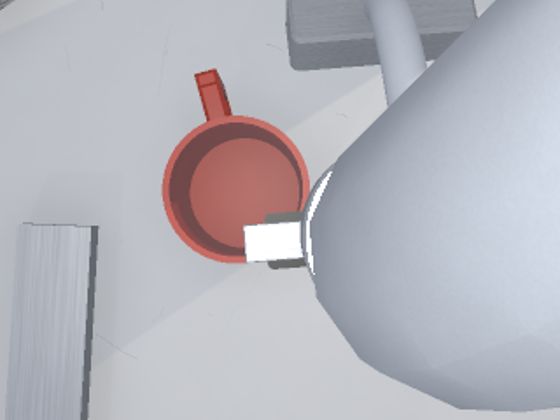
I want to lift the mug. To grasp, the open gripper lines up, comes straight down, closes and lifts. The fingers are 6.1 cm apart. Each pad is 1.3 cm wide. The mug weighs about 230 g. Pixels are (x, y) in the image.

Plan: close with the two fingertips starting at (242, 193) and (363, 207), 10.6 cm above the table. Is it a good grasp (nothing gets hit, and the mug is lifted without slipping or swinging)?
No.
